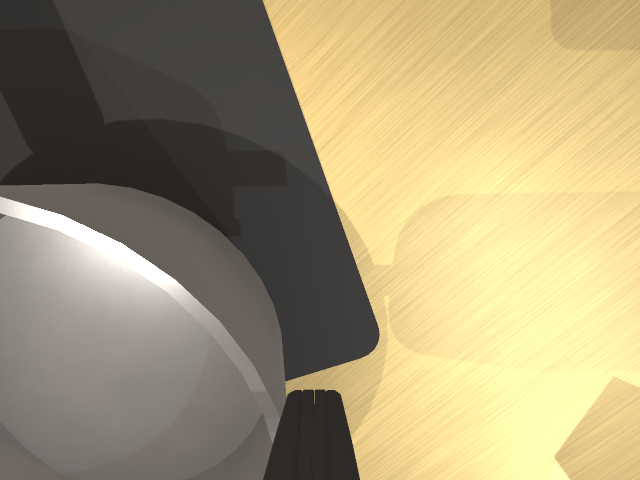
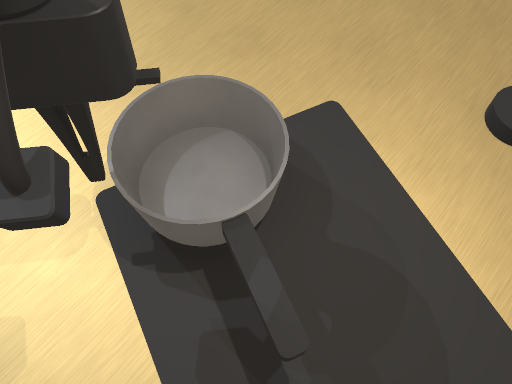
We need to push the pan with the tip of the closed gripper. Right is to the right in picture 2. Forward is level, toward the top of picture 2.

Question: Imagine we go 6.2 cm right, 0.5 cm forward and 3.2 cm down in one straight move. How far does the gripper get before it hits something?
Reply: About 0.6 cm
